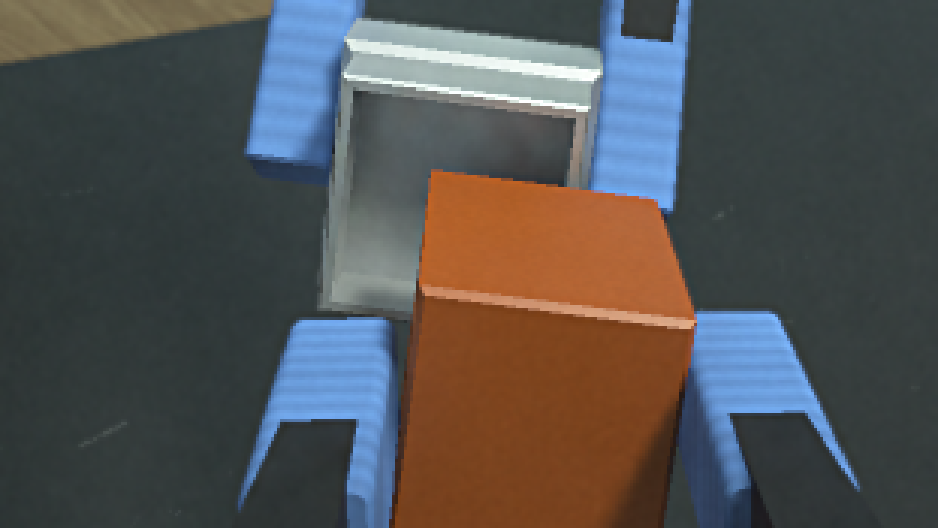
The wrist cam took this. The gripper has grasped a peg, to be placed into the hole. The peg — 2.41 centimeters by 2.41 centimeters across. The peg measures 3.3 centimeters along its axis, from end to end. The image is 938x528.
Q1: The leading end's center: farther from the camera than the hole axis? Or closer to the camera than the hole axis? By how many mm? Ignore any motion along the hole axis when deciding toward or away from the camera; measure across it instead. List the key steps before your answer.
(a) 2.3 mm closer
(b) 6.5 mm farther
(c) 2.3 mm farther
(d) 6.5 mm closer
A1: Leading end at (527, 288), hole at (451, 211)
Gap along the axis ≈ 3.0 mm
Pushed straight in, it lands at (528, 278)
Its miss has a component of 56.2 px farther from the camera
Scale that way ≈ 8.7 px/mm
Offset = 56.2 / 8.7 = 6.5 mm
Answer: b
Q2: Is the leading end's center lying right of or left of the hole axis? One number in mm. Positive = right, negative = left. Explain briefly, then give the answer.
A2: Leading end at (527, 288), hole at (451, 211)
Gap along the axis ≈ 3.0 mm
Pushed straight in, it lands at (528, 278)
Its miss has a component of 84.8 px right
Scale that way ≈ 9.08 px/mm
Offset = 84.8 / 9.08 = 9.3 mm
Answer: +9.3
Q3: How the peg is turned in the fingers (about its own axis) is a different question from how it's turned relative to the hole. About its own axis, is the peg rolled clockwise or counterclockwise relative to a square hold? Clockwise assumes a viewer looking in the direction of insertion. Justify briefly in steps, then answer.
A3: Across its leading end, its midline runs from (423, 274) to (632, 302)
Square in the fingers, that would run from (422, 290) to (633, 286)
So it's rolled about 9° clockwise
Answer: Clockwise
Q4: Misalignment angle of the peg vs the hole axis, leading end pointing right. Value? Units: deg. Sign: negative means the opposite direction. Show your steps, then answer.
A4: Leading end at (527, 288)
30 mm back along its center line: (537, 419)
If it were straight, that would be at (521, 414)
The difference has a component of 16.8 px right
At about 11.28 px/mm, that's 16.8 / 11.28 = 1.5 mm
Its tail end leans asin(1.5 / 30) = 3° that way, so its leading end points left
Answer: -3
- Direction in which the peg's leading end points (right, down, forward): [0.02, -0.16, 0.99]
